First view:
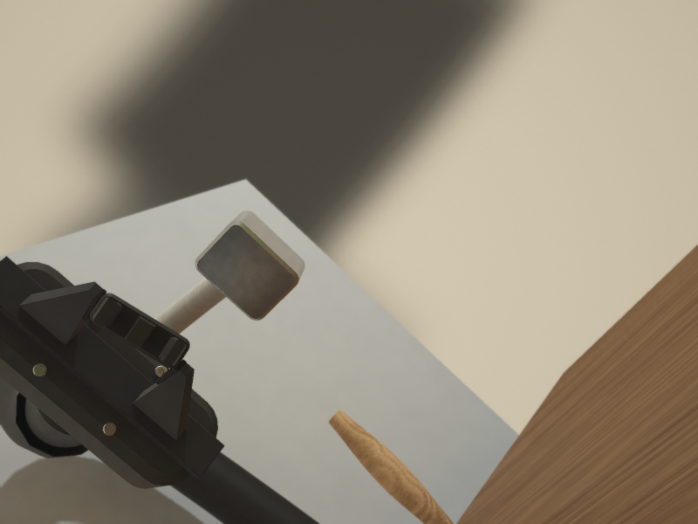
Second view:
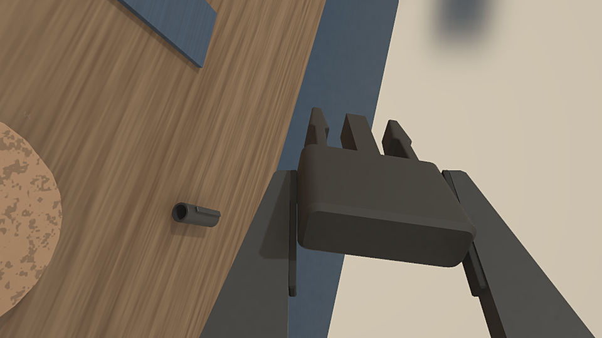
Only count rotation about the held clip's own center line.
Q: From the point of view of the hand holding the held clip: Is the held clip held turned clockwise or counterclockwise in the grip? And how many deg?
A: 10° clockwise

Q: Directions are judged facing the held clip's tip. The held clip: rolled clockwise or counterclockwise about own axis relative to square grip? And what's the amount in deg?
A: 10° counterclockwise
